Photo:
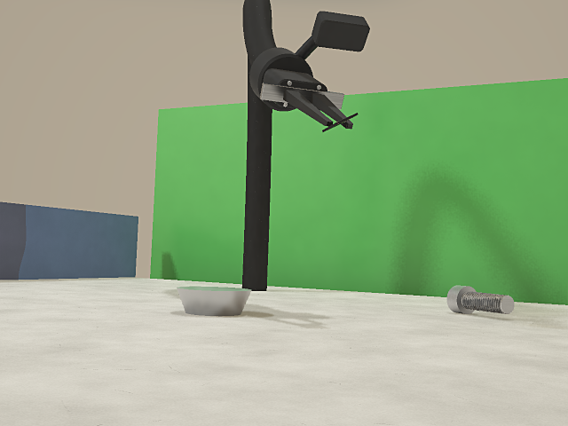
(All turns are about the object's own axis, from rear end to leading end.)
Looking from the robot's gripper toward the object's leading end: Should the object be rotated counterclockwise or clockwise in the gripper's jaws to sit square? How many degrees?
counterclockwise, 29°
